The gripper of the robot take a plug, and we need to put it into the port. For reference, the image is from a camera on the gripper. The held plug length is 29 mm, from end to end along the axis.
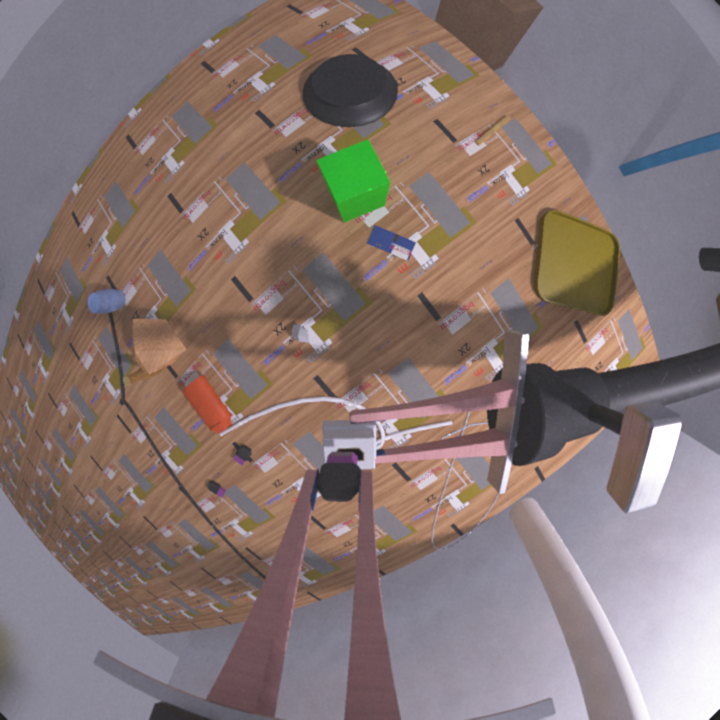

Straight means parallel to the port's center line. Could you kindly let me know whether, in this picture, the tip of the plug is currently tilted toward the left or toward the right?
The tip is tilted toward the right.
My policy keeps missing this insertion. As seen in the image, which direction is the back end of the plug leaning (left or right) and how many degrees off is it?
Left, 2 degrees
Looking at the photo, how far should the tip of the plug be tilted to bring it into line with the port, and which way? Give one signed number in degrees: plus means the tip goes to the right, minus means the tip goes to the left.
-2°
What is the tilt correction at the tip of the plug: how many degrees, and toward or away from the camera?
7° away from the camera
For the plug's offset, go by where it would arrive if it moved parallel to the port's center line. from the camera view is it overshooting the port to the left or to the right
to the left
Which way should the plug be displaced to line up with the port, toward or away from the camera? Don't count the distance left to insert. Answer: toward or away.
away
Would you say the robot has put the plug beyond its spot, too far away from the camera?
No
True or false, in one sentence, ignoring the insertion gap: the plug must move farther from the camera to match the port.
True, it must move farther from the camera.
